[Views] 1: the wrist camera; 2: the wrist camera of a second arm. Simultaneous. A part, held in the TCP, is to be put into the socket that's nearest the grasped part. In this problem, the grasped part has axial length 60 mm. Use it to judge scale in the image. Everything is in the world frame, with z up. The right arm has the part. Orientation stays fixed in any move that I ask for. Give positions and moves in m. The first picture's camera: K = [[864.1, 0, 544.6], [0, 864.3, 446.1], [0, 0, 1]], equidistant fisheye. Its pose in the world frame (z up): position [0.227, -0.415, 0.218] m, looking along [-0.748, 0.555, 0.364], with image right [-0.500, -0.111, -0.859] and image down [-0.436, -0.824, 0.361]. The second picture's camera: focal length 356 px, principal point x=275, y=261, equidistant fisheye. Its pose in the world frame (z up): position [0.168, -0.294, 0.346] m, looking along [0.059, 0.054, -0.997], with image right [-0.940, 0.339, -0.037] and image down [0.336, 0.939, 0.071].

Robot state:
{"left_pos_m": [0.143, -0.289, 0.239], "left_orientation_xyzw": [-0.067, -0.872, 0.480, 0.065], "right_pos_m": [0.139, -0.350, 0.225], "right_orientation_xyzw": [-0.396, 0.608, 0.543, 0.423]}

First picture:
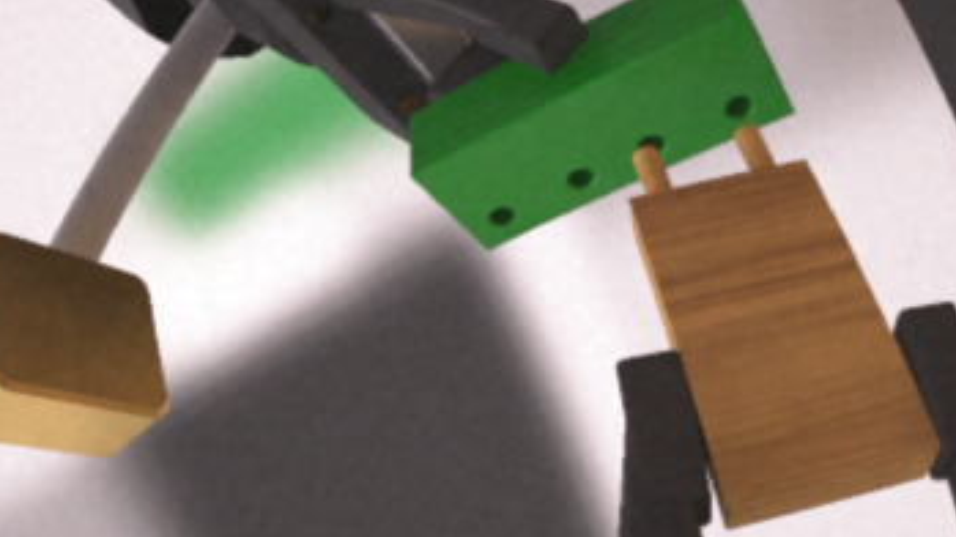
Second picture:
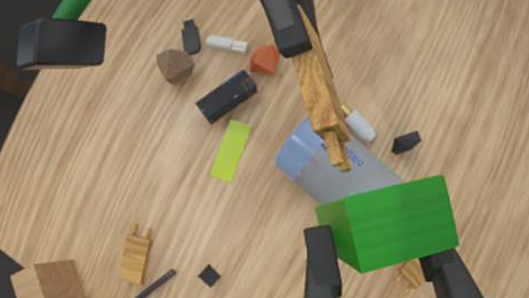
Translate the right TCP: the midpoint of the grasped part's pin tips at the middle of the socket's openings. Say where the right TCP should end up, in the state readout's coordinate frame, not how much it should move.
[0.133, -0.339, 0.225]
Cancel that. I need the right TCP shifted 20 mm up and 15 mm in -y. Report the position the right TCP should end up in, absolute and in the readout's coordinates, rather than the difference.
[0.139, -0.365, 0.245]
